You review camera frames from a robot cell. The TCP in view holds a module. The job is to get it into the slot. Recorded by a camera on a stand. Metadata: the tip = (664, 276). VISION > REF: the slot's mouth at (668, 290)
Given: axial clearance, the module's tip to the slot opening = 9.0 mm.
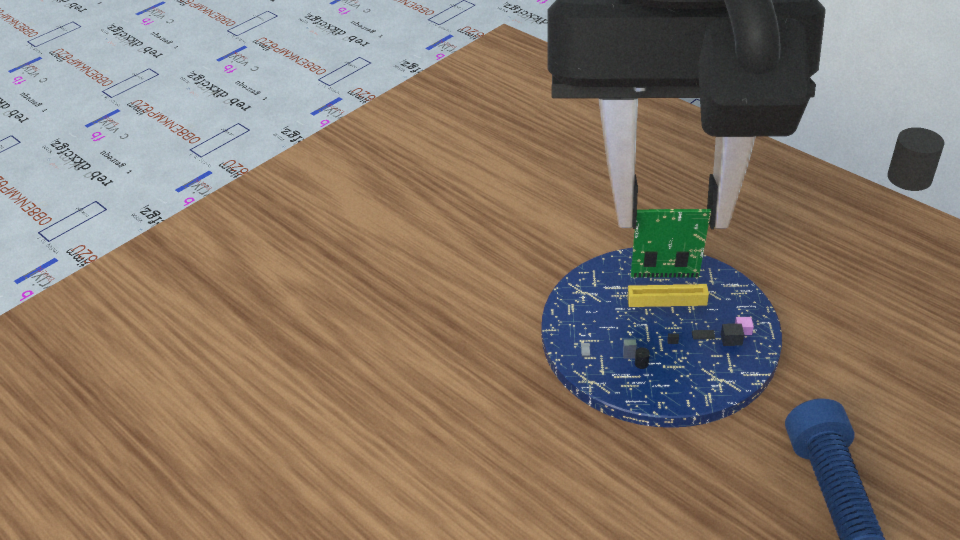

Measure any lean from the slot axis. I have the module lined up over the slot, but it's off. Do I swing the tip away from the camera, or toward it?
Toward the camera.
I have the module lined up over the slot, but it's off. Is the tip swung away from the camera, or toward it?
Away from the camera.
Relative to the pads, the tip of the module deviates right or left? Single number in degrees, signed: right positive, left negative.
+1
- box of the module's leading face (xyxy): [630, 274, 698, 277]
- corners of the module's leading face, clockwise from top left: (630, 274), (698, 274), (698, 277), (630, 277)
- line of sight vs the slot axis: 46°
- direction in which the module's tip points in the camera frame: [0.07, 0.57, 0.82]
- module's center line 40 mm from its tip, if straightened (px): (671, 209)
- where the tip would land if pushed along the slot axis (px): (663, 290)
